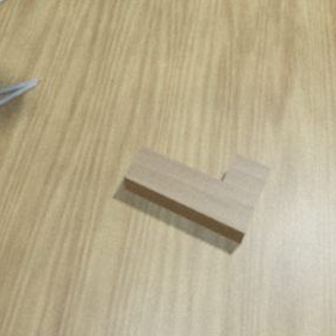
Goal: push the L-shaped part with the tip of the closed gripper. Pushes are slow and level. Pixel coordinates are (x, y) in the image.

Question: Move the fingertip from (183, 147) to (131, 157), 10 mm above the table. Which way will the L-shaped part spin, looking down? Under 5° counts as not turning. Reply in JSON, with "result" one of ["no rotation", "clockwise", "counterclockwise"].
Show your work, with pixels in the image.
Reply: In the image, it goes mostly left.
The center of mass is at (202, 190).
The push's line passes above the center of mass.
Pushing left, above the center of mass, turns it counterclockwise.
Answer: {"result": "counterclockwise"}
